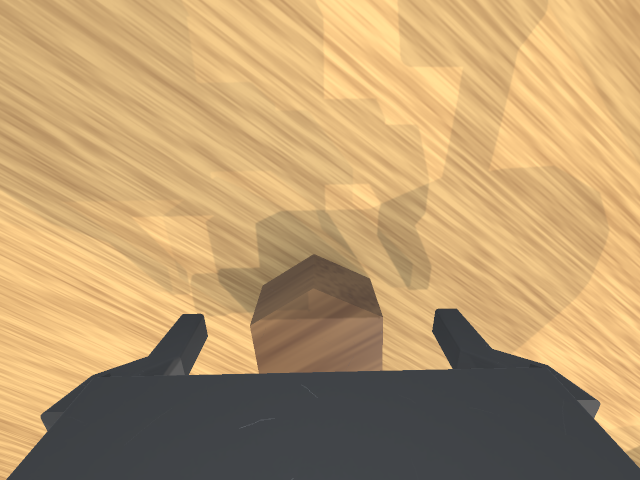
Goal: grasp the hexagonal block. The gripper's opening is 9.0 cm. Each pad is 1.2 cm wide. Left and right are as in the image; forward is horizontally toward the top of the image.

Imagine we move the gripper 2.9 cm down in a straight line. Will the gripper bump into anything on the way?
Yes.
